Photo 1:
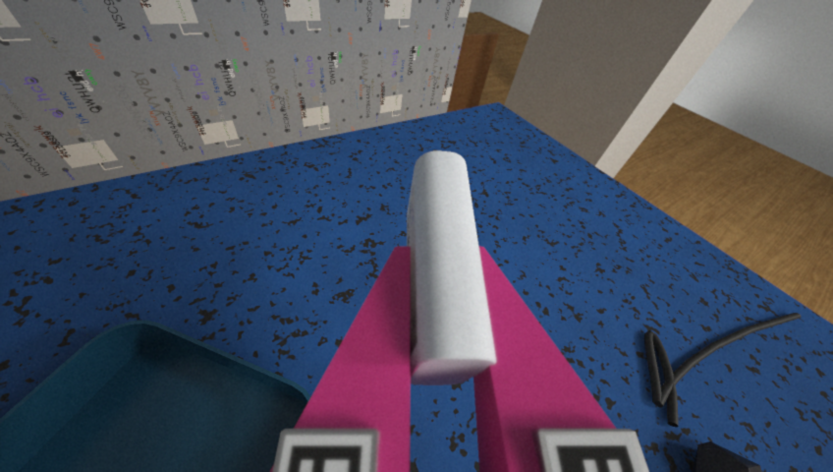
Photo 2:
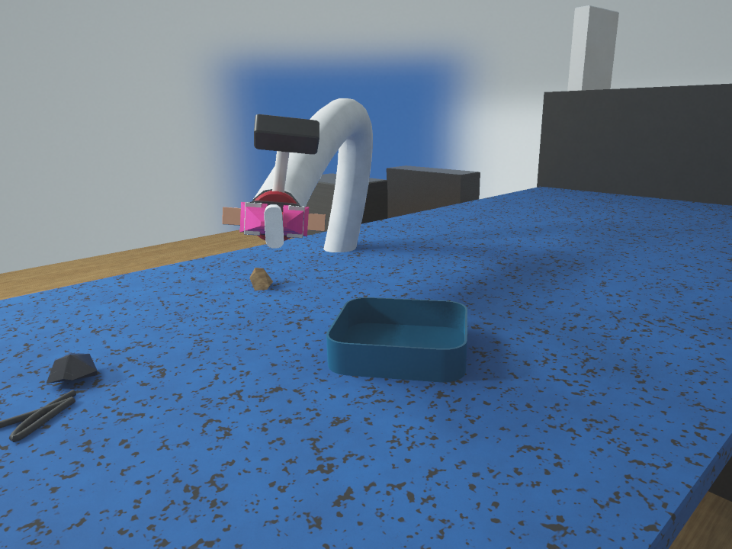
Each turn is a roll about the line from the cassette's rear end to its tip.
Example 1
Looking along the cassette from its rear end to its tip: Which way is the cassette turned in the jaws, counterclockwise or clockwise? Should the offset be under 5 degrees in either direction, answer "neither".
clockwise

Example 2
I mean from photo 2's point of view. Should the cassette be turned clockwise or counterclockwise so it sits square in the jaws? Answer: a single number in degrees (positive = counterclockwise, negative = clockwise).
-7

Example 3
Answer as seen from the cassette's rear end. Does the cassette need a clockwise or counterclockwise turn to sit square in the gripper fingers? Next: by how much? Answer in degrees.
7 degrees counterclockwise
